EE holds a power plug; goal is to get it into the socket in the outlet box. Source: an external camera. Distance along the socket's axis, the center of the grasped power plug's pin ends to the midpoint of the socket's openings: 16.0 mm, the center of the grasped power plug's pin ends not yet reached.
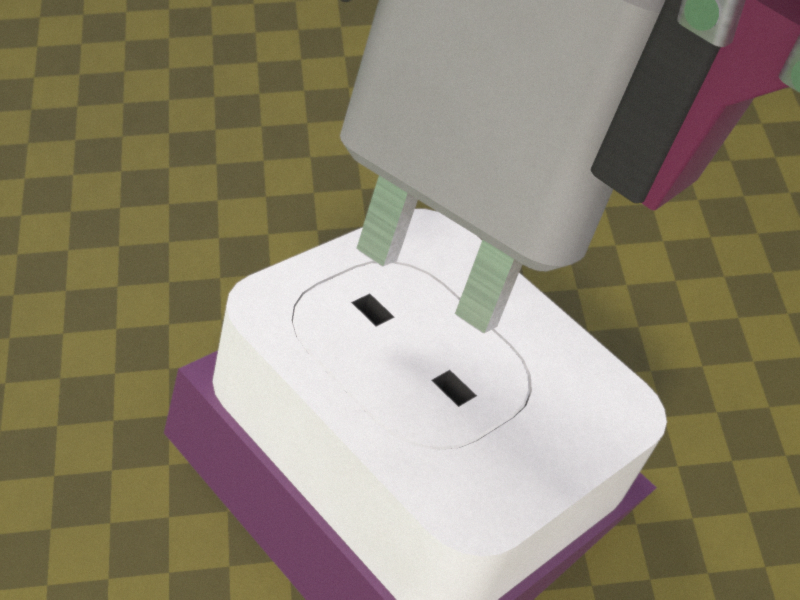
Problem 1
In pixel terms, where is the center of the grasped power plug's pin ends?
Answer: (424, 289)
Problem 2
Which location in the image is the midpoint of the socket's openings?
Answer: (412, 348)
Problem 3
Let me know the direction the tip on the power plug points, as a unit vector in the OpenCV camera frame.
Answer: [-0.28, 0.82, 0.49]
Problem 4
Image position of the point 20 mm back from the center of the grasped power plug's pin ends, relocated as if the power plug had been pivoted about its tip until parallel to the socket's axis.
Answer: (455, 199)
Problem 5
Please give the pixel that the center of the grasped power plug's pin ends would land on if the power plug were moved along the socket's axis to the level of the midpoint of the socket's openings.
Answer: (402, 351)
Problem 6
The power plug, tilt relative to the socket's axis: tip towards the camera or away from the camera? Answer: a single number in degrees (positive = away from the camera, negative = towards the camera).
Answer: -13.0
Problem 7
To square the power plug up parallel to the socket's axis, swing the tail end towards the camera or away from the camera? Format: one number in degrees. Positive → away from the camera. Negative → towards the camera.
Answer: -13.0
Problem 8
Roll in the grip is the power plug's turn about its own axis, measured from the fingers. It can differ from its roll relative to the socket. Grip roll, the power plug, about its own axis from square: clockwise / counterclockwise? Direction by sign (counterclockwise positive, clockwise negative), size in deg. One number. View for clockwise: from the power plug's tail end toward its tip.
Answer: -0.6
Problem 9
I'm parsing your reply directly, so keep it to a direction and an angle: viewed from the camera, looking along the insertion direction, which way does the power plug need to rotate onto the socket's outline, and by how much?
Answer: clockwise 5.8°
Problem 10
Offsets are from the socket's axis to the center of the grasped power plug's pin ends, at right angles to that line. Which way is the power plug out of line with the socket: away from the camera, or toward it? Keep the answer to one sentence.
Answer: It is out of line toward the camera.
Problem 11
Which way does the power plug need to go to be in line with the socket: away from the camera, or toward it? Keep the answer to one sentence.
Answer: It needs to go away from the camera.
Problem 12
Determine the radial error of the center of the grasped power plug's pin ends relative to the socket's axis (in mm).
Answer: 2
